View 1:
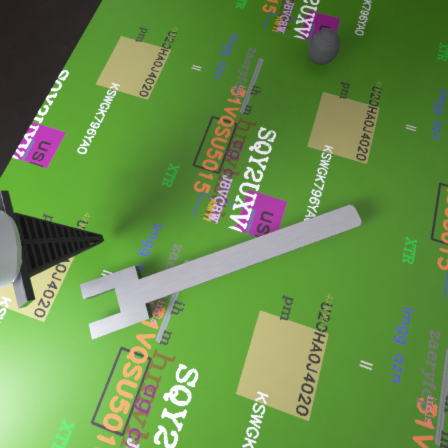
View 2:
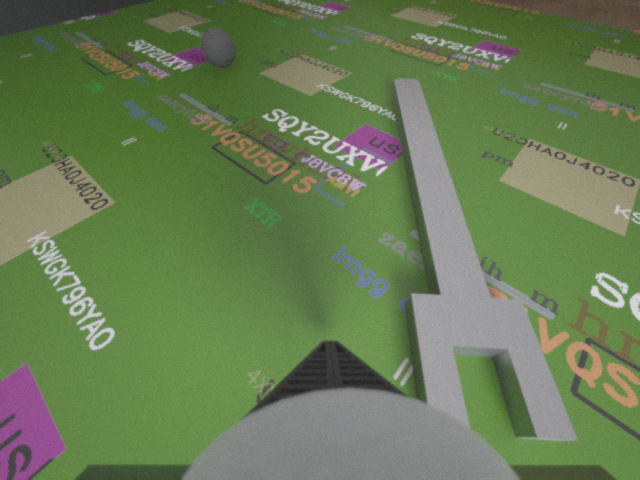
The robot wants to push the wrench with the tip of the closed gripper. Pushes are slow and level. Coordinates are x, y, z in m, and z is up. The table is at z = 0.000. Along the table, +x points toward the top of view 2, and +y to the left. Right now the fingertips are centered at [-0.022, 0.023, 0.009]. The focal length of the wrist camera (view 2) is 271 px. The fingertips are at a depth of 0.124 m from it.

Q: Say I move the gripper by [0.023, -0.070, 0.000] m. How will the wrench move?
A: It slides, and turns counterclockwise by about 10° (seen from above).

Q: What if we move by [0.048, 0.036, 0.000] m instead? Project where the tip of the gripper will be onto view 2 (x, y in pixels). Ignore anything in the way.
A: [264, 258]

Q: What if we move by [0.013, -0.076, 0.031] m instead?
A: [524, 290]
